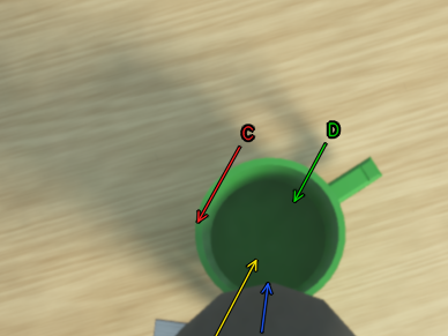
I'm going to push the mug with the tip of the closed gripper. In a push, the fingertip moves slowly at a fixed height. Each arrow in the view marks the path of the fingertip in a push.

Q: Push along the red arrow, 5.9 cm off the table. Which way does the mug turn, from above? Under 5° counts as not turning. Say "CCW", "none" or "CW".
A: CCW
